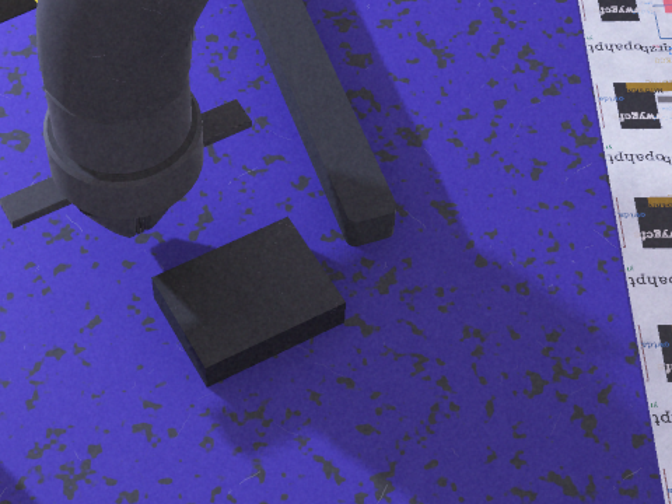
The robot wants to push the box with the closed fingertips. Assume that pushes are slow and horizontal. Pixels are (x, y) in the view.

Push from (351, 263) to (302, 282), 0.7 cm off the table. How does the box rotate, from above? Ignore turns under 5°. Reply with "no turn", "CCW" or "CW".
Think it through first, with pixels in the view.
In the view, it goes mostly left.
The center of mass is at (248, 300).
The push's line passes through the center of mass.
Pushing left, through the center of mass, slides it with almost no turn.
Answer: no turn
